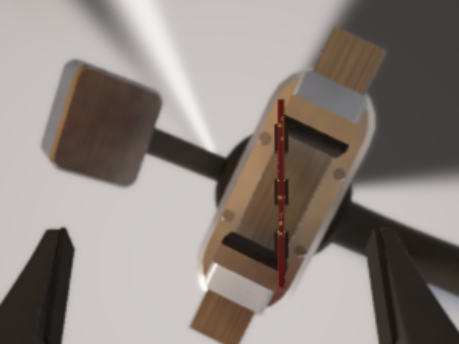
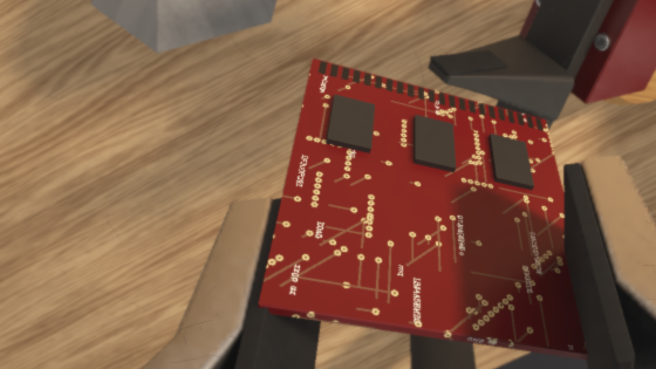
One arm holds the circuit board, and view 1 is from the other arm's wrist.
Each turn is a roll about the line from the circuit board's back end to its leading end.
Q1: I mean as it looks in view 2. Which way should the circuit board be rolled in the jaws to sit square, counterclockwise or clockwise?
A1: counterclockwise
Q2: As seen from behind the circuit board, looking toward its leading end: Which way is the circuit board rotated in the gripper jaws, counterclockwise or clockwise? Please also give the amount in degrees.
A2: 26° clockwise
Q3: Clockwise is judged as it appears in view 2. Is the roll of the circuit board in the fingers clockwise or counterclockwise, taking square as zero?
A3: clockwise
